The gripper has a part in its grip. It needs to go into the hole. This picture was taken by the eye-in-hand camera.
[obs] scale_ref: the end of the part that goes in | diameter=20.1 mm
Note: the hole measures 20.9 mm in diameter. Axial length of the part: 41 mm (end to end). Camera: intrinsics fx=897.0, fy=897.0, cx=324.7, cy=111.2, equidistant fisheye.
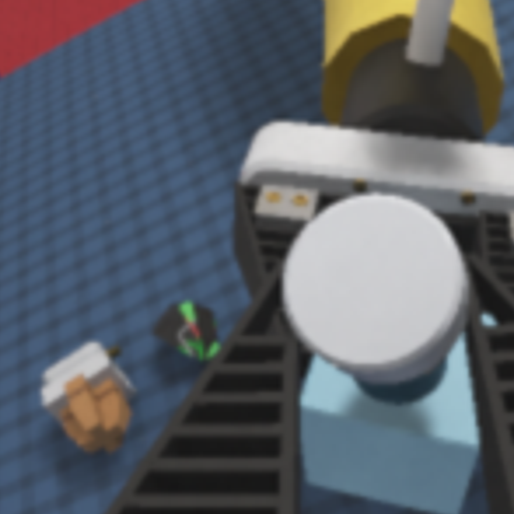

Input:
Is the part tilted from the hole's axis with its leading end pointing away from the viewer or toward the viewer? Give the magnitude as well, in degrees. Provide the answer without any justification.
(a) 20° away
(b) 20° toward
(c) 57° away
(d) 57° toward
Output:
a

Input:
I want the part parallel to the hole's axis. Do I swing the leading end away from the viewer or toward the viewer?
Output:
Toward

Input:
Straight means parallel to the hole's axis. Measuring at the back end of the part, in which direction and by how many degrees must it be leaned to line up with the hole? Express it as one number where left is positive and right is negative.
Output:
-10°

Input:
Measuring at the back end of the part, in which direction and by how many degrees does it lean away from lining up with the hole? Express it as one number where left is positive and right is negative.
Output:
+10°

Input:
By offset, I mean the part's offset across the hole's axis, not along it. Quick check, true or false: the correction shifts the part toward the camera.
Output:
False

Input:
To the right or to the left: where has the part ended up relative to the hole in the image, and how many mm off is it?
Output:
To the right, 1.7 mm

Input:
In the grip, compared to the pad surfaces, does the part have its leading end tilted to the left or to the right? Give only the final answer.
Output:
Right

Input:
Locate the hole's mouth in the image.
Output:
(398, 360)

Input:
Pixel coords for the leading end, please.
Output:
(409, 330)

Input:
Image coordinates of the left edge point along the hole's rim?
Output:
(348, 356)

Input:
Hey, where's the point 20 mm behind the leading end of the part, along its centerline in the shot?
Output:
(392, 309)

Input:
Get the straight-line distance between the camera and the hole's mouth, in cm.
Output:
19.1 cm

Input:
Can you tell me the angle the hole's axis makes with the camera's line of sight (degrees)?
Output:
28

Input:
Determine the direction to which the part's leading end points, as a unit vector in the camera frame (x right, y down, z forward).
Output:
[0.23, 0.41, 0.88]

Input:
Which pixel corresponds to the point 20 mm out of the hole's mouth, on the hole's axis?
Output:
(402, 311)

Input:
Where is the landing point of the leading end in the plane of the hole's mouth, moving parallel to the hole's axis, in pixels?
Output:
(405, 366)

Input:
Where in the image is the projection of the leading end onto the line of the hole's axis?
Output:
(401, 323)

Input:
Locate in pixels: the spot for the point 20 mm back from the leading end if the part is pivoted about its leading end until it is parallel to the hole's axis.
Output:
(414, 274)
